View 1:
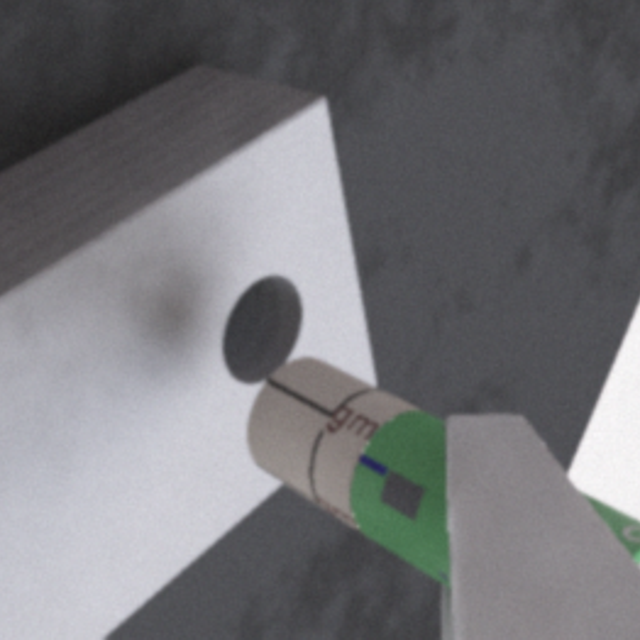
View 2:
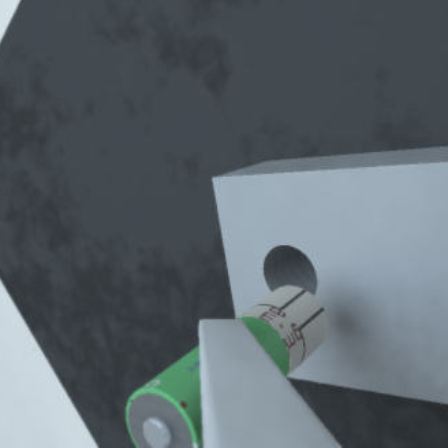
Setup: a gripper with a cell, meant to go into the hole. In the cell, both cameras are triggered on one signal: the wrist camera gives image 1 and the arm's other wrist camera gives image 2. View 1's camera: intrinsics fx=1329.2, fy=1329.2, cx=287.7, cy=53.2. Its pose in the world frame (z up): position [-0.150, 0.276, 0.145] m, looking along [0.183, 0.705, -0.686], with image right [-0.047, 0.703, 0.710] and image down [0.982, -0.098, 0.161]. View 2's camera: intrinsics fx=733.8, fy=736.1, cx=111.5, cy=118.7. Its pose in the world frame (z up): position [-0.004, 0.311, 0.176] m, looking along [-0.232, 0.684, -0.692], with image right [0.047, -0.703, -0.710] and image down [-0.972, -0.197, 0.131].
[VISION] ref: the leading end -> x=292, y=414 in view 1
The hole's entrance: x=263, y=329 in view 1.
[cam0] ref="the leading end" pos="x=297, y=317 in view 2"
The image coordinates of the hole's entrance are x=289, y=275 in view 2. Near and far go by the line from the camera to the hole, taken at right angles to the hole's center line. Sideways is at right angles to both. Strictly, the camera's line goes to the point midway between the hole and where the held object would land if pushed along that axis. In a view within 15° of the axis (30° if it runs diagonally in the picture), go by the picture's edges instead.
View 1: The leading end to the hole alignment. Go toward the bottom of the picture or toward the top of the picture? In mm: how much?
Up, 8 mm
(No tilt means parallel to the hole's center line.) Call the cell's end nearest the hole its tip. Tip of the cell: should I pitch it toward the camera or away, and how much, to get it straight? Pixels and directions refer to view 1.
Toward, 5.4°
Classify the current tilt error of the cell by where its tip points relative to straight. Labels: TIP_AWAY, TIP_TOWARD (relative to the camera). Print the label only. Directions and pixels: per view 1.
TIP_AWAY
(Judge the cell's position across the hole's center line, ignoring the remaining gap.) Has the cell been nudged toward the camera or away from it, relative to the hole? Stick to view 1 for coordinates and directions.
Toward it
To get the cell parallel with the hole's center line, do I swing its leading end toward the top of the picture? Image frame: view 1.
No
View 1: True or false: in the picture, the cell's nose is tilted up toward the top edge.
True
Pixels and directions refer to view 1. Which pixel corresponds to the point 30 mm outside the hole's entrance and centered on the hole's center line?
x=439, y=406
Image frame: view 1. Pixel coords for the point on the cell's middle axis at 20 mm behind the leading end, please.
x=412, y=482
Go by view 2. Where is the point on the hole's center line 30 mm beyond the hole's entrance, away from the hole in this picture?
x=213, y=314
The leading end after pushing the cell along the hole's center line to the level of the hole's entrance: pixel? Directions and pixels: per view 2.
x=340, y=291
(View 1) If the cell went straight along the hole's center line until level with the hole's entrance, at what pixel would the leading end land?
x=187, y=363
